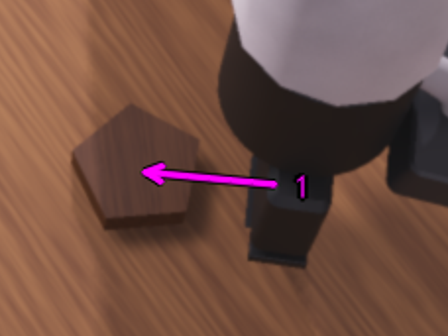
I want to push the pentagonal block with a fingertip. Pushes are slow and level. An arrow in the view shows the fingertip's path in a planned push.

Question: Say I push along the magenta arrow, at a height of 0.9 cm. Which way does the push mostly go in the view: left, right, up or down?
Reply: left

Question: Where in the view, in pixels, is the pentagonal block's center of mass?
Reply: (137, 170)

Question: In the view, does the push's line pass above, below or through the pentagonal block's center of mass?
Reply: Through it

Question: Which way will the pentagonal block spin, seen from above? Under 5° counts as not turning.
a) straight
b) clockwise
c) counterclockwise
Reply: a
